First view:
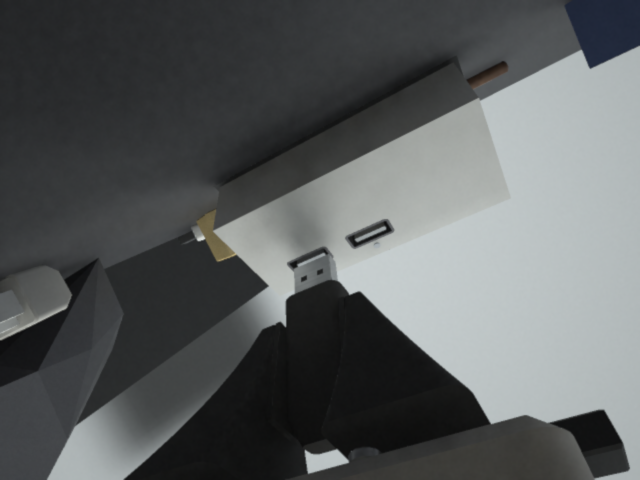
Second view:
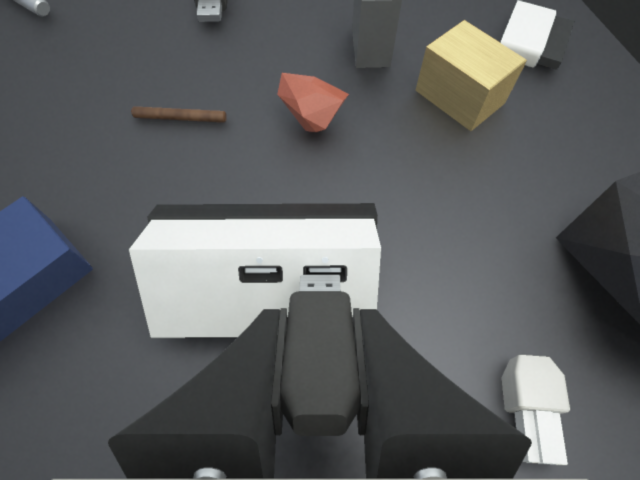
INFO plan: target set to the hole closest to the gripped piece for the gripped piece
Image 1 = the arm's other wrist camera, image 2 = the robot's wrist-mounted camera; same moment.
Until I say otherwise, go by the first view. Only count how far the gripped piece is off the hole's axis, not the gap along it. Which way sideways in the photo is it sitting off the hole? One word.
right
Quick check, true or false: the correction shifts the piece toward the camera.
False
